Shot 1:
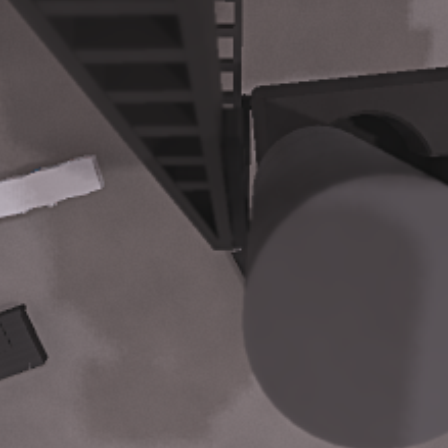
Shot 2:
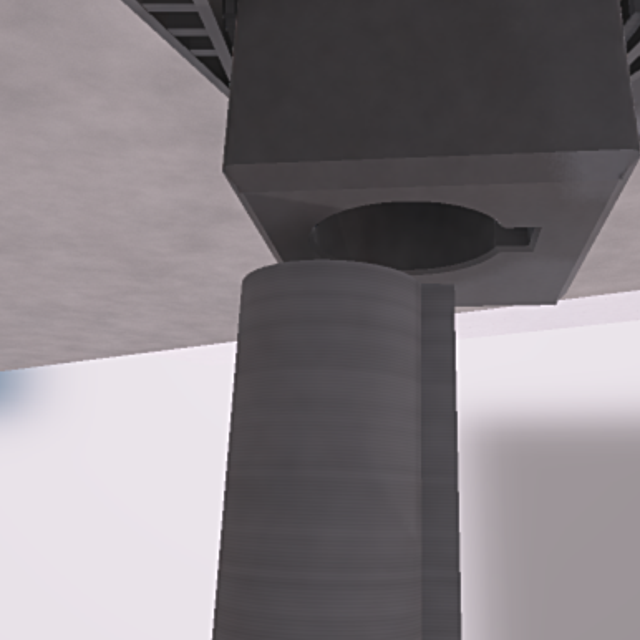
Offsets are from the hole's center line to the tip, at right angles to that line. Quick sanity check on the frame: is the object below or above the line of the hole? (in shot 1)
Below
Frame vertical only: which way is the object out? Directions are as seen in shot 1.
Toward the bottom
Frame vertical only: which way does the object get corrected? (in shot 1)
Toward the top
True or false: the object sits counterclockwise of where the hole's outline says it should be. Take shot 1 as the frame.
False.
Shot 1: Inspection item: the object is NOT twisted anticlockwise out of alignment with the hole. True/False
True
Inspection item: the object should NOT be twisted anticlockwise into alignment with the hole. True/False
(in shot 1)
False
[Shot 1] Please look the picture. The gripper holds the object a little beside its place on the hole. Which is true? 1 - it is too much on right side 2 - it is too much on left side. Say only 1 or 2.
2
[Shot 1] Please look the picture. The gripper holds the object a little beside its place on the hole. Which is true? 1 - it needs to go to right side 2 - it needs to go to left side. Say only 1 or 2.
1
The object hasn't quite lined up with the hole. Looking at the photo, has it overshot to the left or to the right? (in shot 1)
It has overshot to the left.
